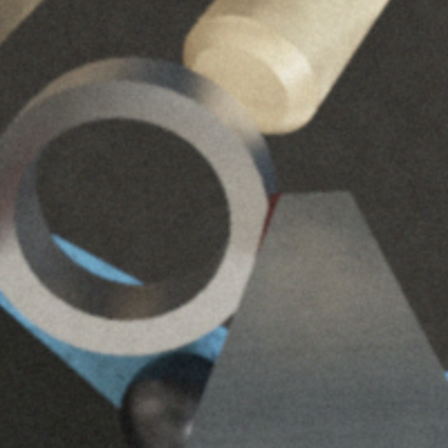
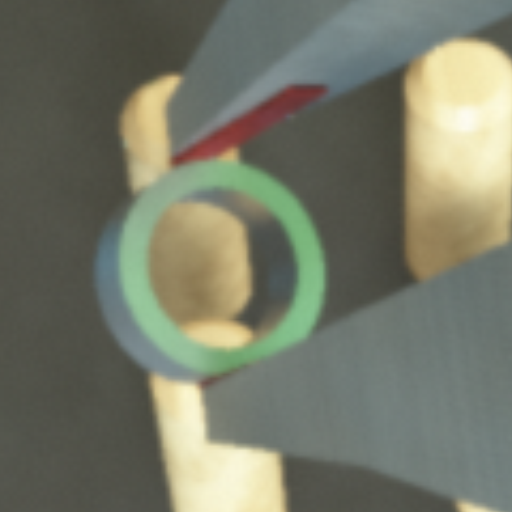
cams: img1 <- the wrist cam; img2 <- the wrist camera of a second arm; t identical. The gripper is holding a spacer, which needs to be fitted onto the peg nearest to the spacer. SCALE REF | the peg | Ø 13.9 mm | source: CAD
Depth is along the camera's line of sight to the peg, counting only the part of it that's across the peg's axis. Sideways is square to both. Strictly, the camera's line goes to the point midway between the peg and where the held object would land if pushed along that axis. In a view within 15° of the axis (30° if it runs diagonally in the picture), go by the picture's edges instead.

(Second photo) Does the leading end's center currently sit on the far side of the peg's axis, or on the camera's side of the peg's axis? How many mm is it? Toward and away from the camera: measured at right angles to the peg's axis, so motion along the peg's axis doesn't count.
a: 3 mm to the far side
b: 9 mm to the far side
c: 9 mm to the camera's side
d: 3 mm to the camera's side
a
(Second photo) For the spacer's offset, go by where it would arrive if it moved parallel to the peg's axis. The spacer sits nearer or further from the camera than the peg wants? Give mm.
Further, 3 mm.
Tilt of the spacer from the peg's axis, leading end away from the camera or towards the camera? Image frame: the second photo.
away
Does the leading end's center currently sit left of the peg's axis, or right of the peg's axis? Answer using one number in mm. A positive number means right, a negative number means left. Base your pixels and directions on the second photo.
0
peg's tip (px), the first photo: (240, 88)
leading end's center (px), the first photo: (139, 189)
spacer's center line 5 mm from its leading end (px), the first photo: (128, 209)
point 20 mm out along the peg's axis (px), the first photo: (134, 234)
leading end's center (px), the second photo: (196, 279)
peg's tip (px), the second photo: (209, 363)
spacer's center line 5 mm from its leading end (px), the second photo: (213, 271)
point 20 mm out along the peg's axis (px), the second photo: (197, 275)
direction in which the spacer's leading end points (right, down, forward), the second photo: [-0.35, 0.28, 0.90]
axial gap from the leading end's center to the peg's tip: 15 mm
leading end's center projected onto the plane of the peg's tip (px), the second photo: (205, 345)
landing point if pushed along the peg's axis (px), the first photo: (216, 85)
